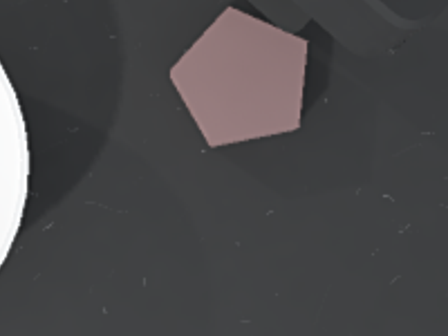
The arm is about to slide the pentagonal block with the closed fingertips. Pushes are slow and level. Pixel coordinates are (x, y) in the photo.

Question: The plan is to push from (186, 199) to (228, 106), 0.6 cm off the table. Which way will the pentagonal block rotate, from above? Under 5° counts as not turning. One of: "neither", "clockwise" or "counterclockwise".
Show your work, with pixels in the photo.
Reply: In the photo, it goes mostly up.
The center of mass is at (241, 80).
The push's line passes through the center of mass.
Pushing up, through the center of mass, slides it with almost no turn.
Answer: neither
